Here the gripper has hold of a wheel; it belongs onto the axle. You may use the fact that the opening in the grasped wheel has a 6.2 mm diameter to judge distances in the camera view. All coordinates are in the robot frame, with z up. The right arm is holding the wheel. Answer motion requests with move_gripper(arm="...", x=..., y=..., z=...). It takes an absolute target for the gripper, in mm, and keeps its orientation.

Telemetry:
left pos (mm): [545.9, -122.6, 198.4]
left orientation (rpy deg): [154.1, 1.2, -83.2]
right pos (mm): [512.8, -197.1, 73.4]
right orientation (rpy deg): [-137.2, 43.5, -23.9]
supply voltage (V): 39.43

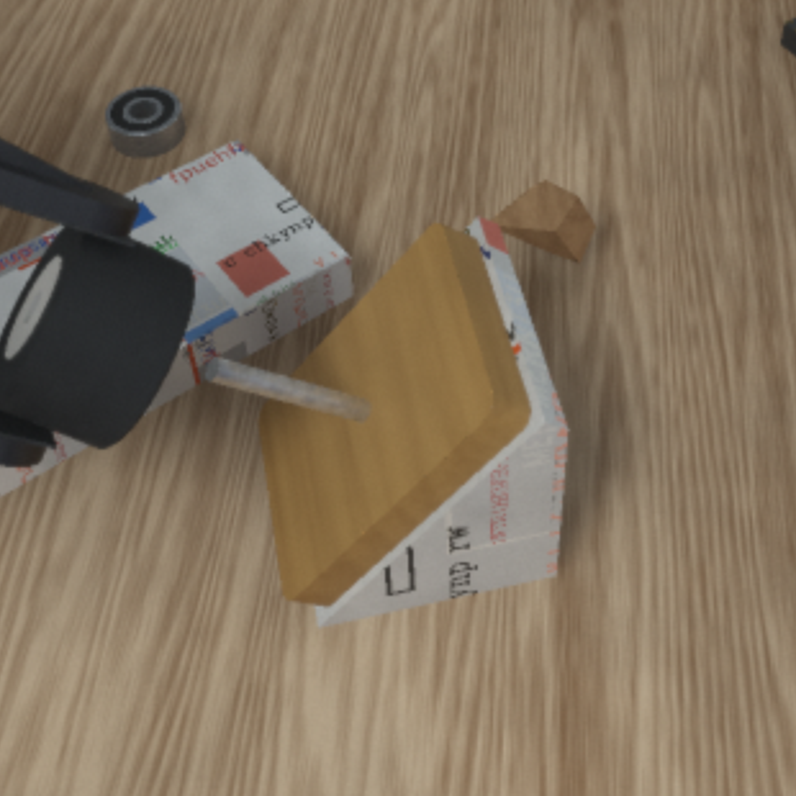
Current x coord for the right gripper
512.8
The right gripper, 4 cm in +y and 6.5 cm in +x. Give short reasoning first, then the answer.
Now at [512.8, -197.1, 73.4]
Move by [65.0, 40.0, 0.0]
x: 512.8 + 65.0 = 577.8
y: -197.1 + 40.0 = -157.1
z: 73.4 + 0.0 = 73.4
So: move_gripper(arm="right", x=577.8, y=-157.1, z=73.4)
